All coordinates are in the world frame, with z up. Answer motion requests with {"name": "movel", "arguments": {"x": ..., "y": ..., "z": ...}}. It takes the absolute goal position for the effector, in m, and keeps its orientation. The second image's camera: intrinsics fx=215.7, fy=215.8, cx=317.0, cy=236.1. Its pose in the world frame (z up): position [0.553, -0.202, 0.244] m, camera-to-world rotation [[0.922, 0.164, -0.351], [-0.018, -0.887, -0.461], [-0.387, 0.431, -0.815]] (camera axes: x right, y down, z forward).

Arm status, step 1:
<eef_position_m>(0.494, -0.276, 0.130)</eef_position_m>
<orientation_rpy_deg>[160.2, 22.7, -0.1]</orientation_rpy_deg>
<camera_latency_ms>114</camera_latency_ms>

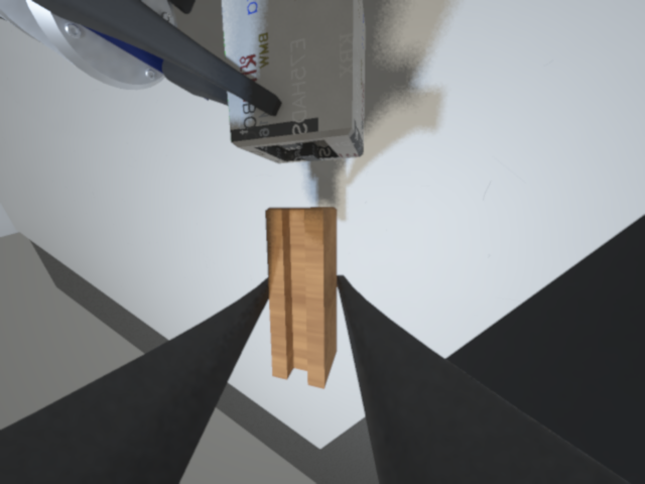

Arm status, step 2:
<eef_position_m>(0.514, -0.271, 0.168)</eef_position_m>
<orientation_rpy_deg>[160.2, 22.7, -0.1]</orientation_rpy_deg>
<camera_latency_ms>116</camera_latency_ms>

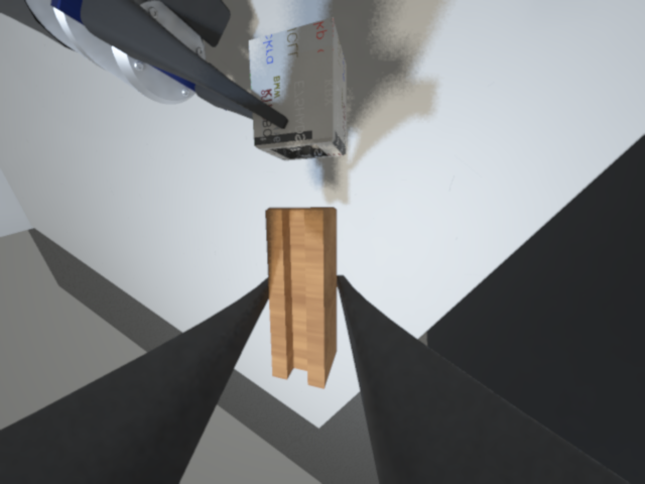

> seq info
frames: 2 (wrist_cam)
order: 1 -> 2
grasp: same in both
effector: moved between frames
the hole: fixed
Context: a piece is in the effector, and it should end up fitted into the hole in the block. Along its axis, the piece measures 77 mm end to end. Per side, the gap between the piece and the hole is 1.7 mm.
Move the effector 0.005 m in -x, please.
{"name": "movel", "arguments": {"x": 0.509, "y": -0.271, "z": 0.168}}
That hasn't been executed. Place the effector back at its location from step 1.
{"name": "movel", "arguments": {"x": 0.494, "y": -0.276, "z": 0.130}}
